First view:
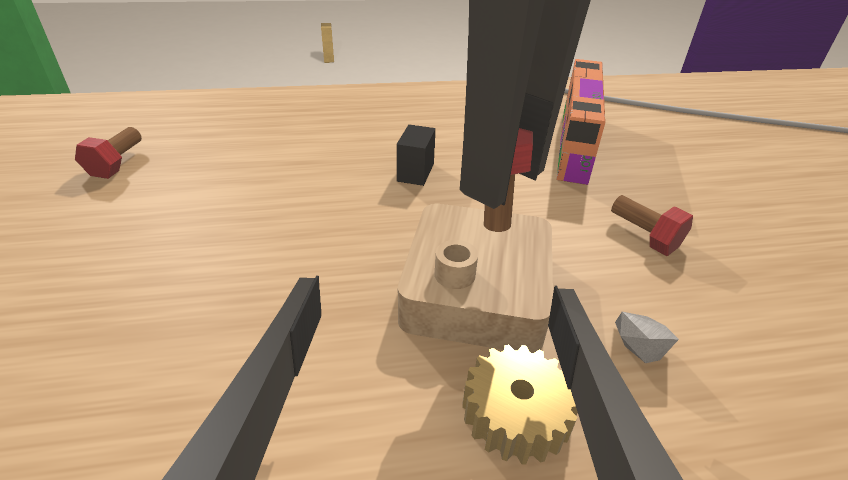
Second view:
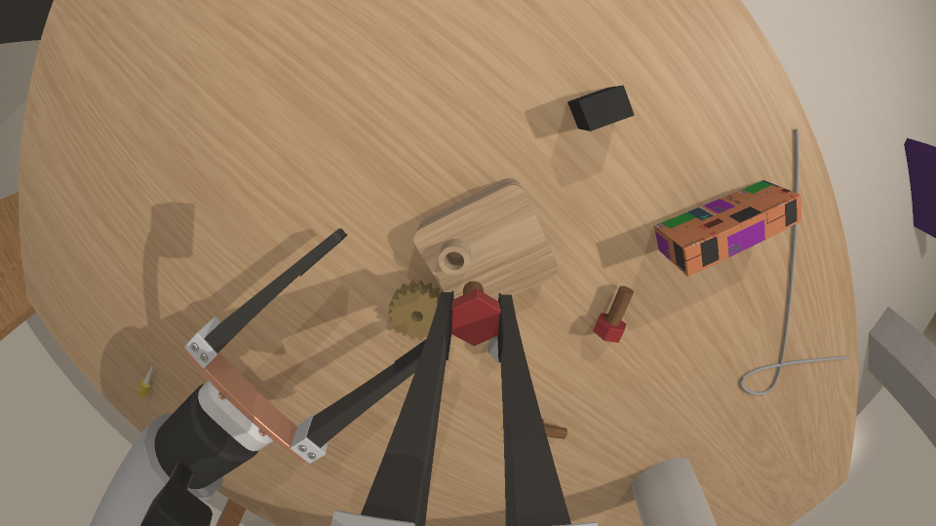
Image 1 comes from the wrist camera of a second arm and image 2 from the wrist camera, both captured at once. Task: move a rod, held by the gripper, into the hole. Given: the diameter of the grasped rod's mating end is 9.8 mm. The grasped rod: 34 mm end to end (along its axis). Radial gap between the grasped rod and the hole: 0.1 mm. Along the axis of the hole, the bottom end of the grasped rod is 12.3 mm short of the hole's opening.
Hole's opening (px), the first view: (456,253)
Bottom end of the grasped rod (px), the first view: (497,224)
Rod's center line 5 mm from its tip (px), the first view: (498,212)
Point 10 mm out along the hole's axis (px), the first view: (458,231)
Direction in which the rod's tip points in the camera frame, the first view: [0.02, 0.84, 0.54]
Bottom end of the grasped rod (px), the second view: (473,290)
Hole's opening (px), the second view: (454,261)
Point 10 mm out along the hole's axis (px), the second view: (452,269)
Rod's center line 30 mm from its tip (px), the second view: (475,319)
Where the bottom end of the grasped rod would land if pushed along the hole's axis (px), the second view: (473,278)
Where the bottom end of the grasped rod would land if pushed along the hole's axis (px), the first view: (493,251)
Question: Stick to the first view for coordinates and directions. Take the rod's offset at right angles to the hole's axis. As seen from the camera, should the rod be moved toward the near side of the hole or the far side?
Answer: near
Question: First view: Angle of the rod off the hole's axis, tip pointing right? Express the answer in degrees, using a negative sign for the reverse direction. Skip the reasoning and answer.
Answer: +4
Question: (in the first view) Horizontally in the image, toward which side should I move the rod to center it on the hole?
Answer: The left.
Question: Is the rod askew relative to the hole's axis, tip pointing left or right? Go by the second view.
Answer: Left
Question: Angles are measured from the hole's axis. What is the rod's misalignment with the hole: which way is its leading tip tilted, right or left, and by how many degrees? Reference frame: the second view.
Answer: Left, 2 degrees
